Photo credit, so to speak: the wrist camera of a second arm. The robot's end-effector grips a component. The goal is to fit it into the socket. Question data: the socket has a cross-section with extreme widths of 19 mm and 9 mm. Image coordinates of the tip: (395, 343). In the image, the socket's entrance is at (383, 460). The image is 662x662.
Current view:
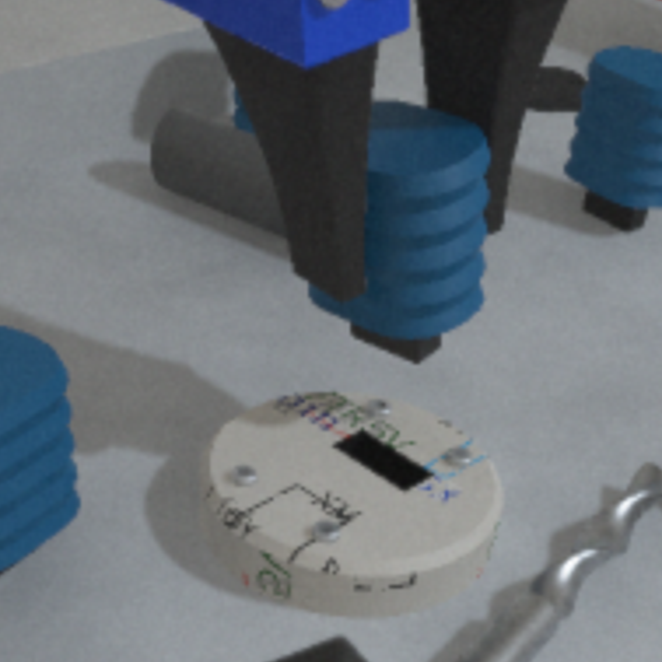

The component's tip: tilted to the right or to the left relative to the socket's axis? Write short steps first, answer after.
Tip at (395, 343)
30 mm back along its center line: (392, 173)
If it were straight, that would be at (420, 170)
The difference has a component of 27.2 px to the left
At about 5.99 px/mm, that's 27.2 / 5.99 = 4.5 mm
Its top leans asin(4.5 / 30) = 9° that way, so its tip points to the right
Answer: Right
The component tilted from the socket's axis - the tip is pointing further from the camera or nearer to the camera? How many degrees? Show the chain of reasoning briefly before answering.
If it were straight, the component would be seen about 62° from end-on
It's seen about 60° from end-on
Its top leans 62 - 60 = 2° nearer to the camera, so its tip points further from the camera
Answer: Further, 2°
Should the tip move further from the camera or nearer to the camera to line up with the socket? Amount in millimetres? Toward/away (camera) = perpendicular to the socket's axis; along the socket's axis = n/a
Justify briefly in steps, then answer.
Tip at (395, 343), socket at (383, 460)
Gap along the axis ≈ 13.3 mm
Pushed straight in, it lands at (386, 408)
Its miss has a component of 51.4 px further from the camera
Scale that way ≈ 2.9 px/mm
Offset = 51.4 / 2.9 = 17.7 mm
Answer: Nearer, 17.7 mm
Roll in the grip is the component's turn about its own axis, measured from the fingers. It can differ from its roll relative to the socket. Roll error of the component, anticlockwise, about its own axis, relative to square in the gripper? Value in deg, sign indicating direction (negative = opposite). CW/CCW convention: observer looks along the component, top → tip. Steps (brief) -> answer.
Across its tip, its midline runs from (364, 330) to (428, 357)
Square in the fingers, that would run from (369, 326) to (422, 360)
So it's rolled about 11° anticlockwise
Answer: 11
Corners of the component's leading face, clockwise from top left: (353, 337), (375, 322), (439, 349), (417, 365)
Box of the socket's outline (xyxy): [330, 428, 436, 492]
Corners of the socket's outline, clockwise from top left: (330, 445), (363, 428), (436, 474), (404, 492)
